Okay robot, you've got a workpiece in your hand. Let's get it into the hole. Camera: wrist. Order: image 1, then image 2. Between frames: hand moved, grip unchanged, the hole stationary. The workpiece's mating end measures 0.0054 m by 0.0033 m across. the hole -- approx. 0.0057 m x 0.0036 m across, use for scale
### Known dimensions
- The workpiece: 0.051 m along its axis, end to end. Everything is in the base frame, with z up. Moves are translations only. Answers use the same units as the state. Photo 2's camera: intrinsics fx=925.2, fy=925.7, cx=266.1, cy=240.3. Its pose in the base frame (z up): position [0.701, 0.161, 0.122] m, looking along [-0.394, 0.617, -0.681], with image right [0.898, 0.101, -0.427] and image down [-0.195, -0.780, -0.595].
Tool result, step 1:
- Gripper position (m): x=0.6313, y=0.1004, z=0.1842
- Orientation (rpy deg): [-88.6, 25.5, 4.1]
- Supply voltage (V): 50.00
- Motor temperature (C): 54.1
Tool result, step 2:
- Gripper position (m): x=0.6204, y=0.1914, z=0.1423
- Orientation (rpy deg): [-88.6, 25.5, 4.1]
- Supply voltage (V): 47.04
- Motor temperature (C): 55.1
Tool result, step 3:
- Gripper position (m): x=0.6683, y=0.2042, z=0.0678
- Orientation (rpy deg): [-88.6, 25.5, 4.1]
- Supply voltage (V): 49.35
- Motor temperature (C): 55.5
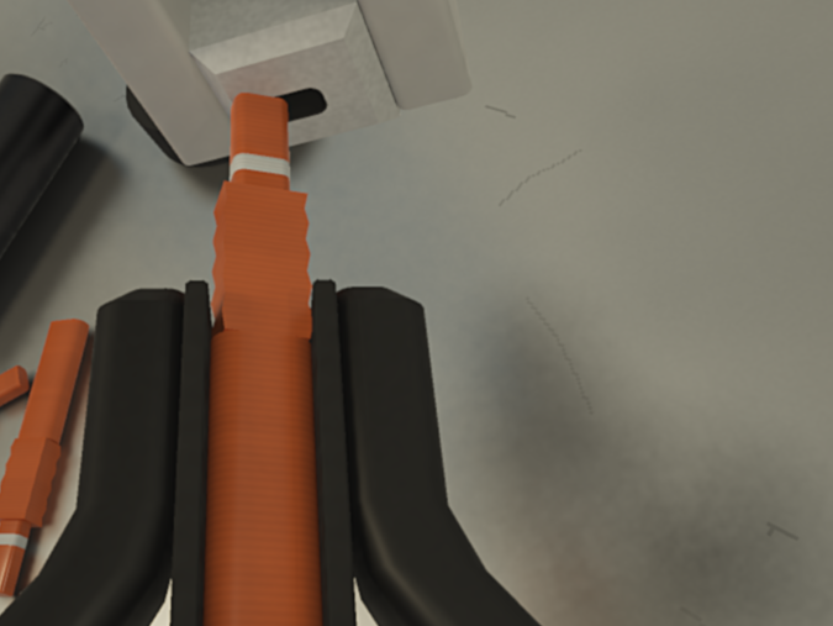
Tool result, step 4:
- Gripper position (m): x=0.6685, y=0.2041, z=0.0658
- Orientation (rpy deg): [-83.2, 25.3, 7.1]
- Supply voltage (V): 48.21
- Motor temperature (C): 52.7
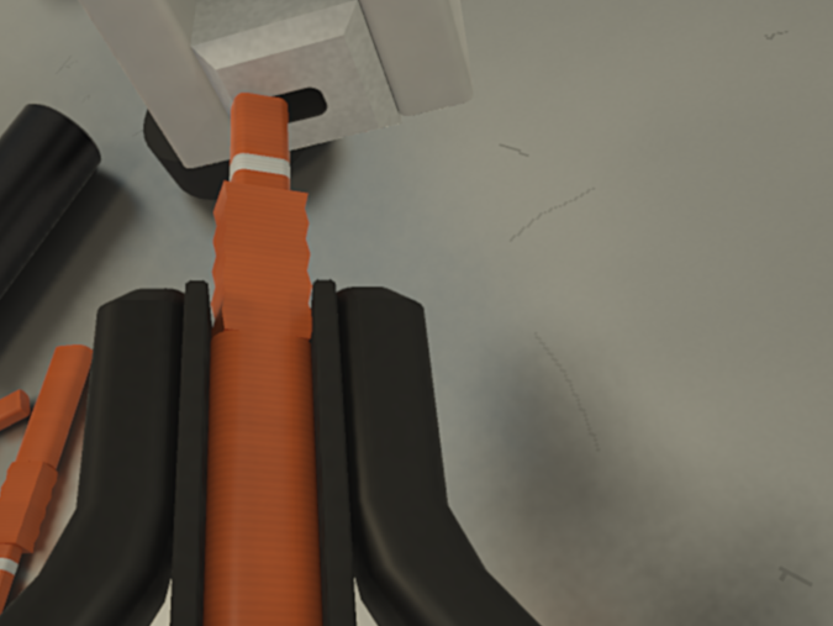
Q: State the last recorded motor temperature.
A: 52.7 C

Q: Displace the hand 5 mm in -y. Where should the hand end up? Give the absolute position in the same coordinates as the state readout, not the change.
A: x=0.6685, y=0.1991, z=0.0658

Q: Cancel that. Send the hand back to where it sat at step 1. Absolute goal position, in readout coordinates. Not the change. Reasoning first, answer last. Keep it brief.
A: Now at x=0.6685, y=0.2041, z=0.0658
Move by x=-0.0372, y=-0.1037, z=0.1184
x: 0.6685 - 0.0372 = 0.6313
y: 0.2041 - 0.1037 = 0.1004
z: 0.0658 + 0.1184 = 0.1842
Answer: x=0.6313, y=0.1004, z=0.1842
